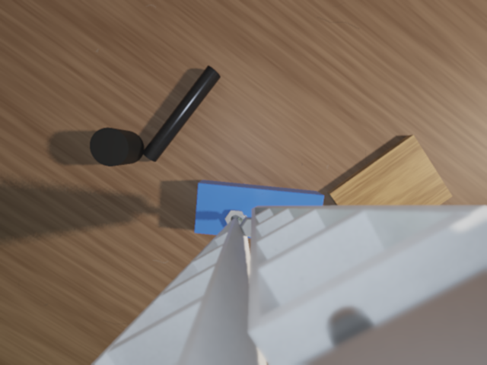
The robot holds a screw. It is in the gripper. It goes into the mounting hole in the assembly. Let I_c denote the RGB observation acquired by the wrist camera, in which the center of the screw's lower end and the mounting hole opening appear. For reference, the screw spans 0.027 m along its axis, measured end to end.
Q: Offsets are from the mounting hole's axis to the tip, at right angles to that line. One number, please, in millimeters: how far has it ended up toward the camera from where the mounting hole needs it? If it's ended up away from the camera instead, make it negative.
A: +3 mm

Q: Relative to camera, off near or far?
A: Near

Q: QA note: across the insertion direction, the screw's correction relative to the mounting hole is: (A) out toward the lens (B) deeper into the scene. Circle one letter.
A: B

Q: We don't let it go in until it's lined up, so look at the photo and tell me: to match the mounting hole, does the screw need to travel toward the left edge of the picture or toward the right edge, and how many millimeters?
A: Toward the left edge, 4 mm

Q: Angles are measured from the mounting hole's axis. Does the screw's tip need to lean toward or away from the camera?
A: It needs to lean toward the camera.

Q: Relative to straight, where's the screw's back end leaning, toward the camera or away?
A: It's leaning toward the camera.

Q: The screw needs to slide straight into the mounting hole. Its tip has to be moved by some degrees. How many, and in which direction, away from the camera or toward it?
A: 7.0 degrees, toward the camera.

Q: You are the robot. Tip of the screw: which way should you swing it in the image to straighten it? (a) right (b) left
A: a
